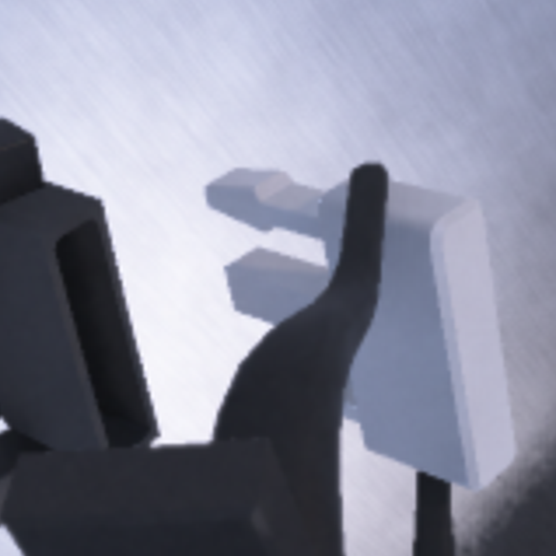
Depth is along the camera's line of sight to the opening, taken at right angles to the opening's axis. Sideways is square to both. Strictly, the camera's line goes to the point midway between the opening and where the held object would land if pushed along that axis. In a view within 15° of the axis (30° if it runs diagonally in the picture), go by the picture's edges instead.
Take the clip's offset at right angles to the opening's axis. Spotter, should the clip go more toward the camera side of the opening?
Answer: Yes

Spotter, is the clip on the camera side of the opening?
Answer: No

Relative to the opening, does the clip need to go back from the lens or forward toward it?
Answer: Forward toward the lens, 14.3 mm.

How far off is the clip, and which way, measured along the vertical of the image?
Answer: 15.6 mm toward the top

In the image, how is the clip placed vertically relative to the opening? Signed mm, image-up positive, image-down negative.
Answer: +15.6 mm

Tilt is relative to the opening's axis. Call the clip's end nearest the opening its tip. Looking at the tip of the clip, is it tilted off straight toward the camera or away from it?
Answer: Away

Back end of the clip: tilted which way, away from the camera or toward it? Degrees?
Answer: Toward the camera, 6.3°

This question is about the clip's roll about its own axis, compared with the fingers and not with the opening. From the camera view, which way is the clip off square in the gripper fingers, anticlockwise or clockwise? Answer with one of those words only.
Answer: clockwise

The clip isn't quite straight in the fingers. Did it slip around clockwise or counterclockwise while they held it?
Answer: It slipped around clockwise, 10.3 degrees.
